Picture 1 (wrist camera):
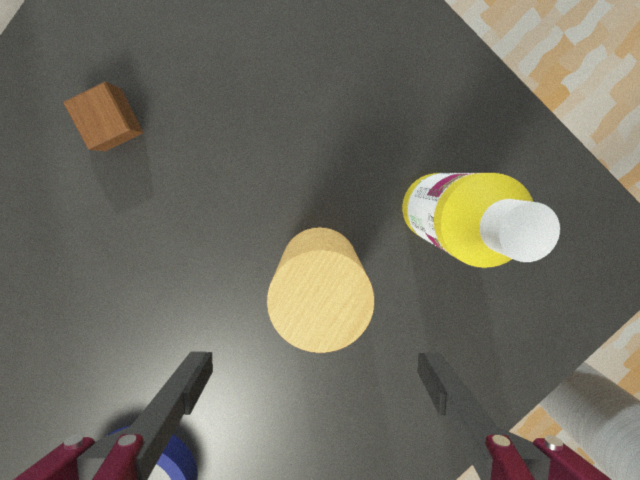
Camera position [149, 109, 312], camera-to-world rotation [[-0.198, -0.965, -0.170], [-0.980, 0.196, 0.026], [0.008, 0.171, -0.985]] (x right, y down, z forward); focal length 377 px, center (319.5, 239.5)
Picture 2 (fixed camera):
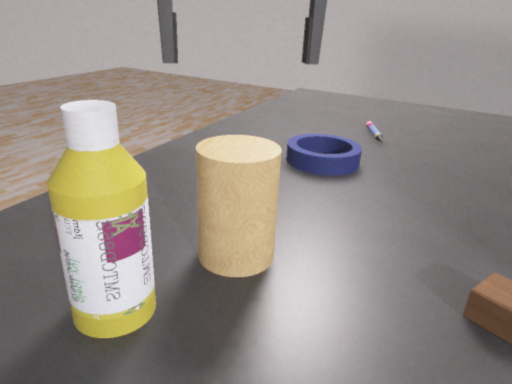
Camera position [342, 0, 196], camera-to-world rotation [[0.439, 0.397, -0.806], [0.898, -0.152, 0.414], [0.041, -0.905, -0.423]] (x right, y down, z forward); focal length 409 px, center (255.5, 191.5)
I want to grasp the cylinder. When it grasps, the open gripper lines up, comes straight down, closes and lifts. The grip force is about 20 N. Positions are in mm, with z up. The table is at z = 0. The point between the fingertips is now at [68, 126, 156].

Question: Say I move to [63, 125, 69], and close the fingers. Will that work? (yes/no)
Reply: yes

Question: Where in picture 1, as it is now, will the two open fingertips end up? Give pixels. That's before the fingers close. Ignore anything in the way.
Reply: [250, 304] and [384, 305]

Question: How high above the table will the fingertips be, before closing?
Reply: 69 mm

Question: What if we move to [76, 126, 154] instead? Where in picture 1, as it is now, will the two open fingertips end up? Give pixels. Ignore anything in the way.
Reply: [210, 343] and [413, 344]

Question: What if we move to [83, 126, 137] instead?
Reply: [215, 314] and [402, 315]

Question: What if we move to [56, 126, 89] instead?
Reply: [247, 326] and [392, 327]

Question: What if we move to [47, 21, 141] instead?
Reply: [441, 345] and [627, 346]

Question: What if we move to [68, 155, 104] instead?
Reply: [188, 327] and [344, 327]

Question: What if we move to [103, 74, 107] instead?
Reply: [312, 243] and [475, 244]

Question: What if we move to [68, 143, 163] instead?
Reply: [168, 377] and [380, 377]

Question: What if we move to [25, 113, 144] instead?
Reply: [265, 424] and [448, 425]
